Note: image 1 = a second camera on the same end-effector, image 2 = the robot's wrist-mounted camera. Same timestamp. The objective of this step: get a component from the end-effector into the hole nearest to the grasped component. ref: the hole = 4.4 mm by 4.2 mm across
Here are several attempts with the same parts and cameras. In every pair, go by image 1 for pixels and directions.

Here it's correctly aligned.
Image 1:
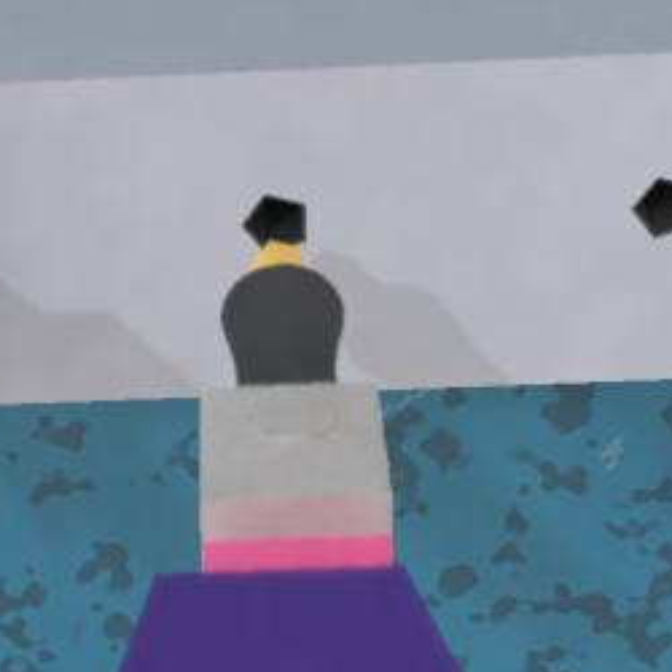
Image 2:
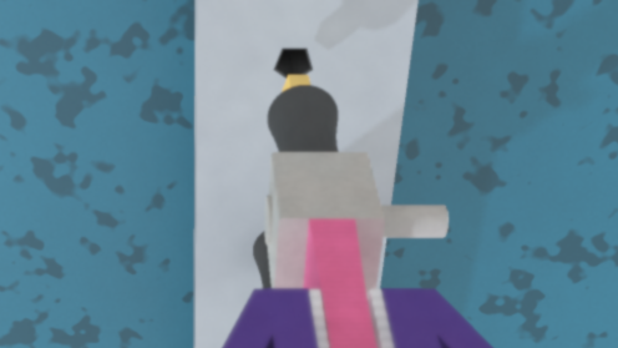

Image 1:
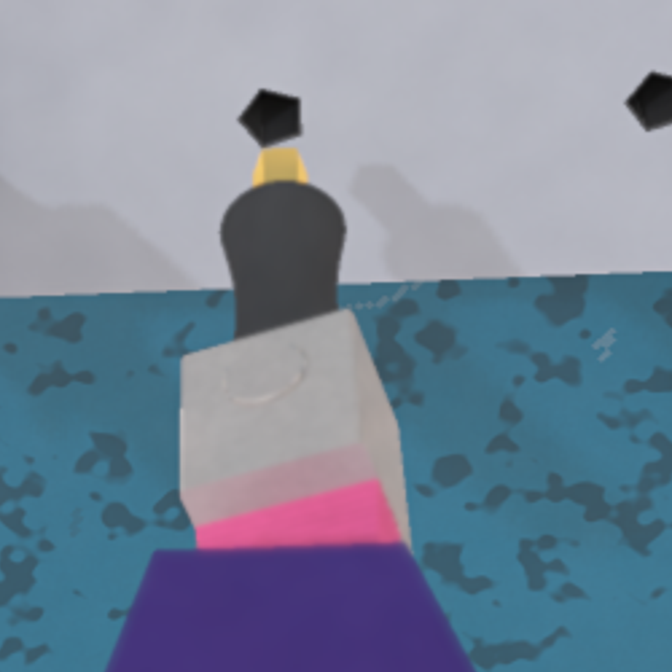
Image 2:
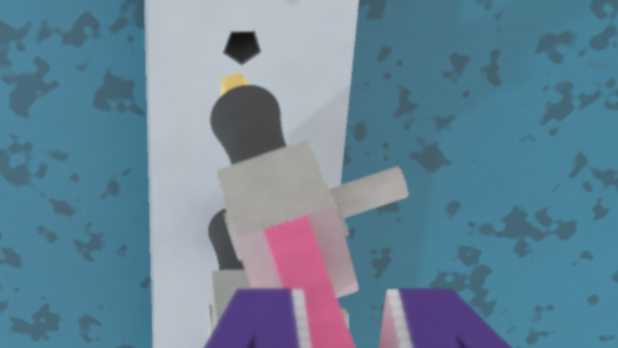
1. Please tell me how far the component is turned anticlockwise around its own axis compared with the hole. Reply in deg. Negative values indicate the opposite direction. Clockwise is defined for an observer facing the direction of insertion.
17
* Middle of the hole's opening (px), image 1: [272, 118]
